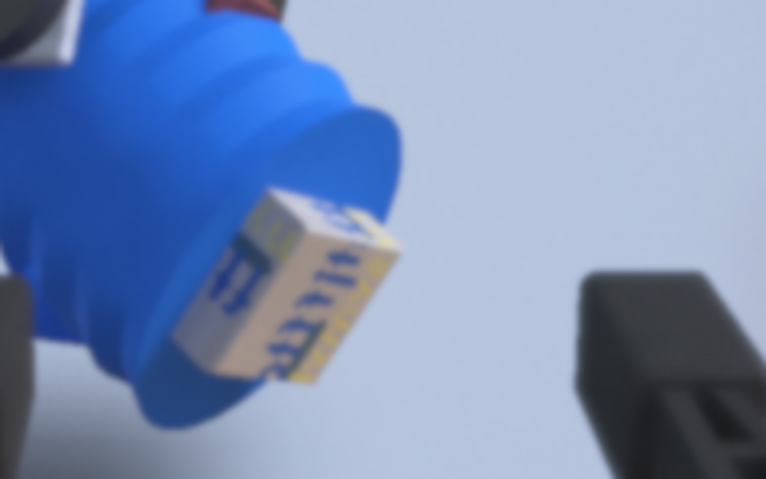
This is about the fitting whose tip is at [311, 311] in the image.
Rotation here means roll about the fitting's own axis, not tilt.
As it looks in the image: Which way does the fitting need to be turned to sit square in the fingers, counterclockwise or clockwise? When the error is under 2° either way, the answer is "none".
Clockwise

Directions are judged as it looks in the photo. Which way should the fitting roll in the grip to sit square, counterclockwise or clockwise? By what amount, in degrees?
8° clockwise
